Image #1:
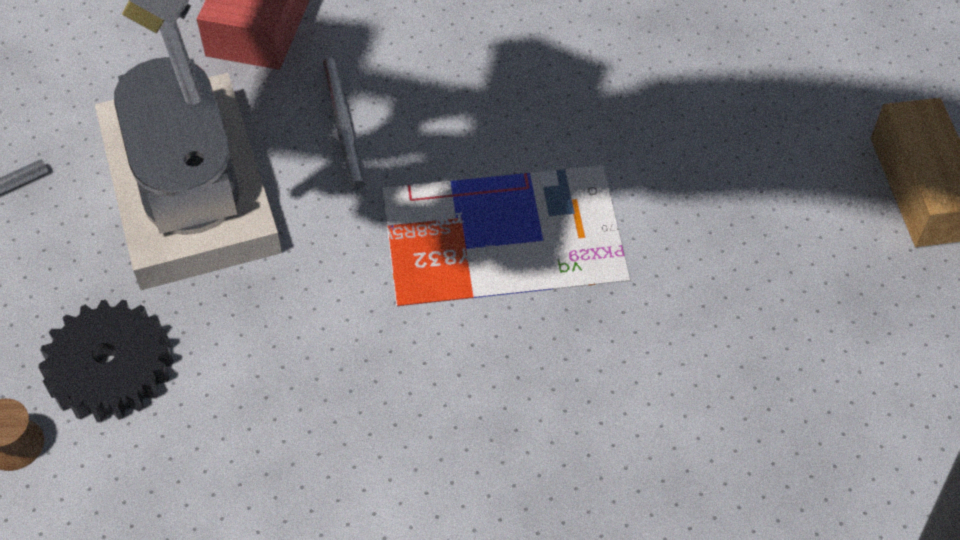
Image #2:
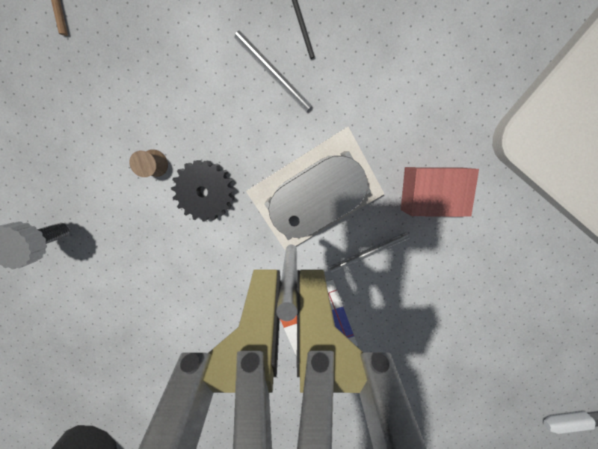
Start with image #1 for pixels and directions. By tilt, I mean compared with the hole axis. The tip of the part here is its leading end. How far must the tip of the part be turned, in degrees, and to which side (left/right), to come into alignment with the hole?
3.6 degrees, left

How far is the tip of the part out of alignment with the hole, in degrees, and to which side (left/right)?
3.6 degrees, right

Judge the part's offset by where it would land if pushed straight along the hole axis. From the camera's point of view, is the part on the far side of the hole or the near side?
The near side

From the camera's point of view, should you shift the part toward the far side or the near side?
The far side

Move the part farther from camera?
Yes

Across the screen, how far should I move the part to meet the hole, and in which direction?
5.1 mm to the left

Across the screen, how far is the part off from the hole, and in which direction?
5.1 mm to the right

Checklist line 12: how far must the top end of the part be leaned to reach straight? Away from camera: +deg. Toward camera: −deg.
-2.7°
